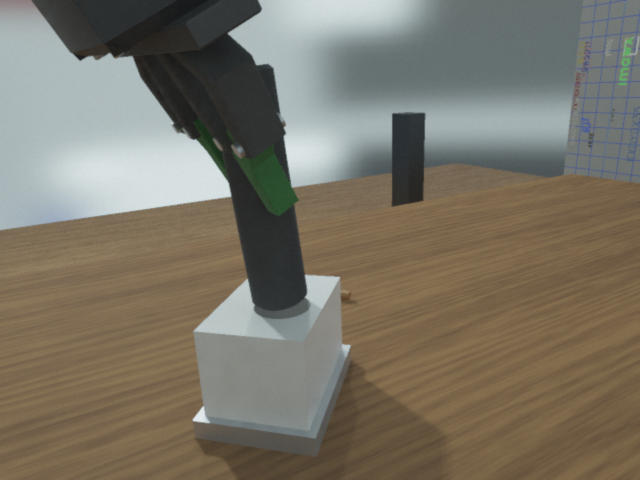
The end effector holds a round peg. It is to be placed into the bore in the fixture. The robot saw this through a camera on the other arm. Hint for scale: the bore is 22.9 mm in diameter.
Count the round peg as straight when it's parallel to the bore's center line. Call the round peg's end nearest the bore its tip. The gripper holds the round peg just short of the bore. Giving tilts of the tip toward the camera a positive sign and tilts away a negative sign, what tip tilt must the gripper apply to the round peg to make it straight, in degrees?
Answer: +2.9°

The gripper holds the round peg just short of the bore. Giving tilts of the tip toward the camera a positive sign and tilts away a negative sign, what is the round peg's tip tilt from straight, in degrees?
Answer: -2.9°

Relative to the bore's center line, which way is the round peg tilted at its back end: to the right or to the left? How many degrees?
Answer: 5.2 degrees left

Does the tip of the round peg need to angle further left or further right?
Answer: Further left
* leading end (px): (280,298)
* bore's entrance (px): (282,305)
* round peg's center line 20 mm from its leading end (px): (272,252)
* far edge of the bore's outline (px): (281,294)
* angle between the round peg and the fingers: 22.9 degrees
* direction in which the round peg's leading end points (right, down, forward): [0.13, 0.93, 0.36]
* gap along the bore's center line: 2.8 mm
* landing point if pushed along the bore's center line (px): (280,304)
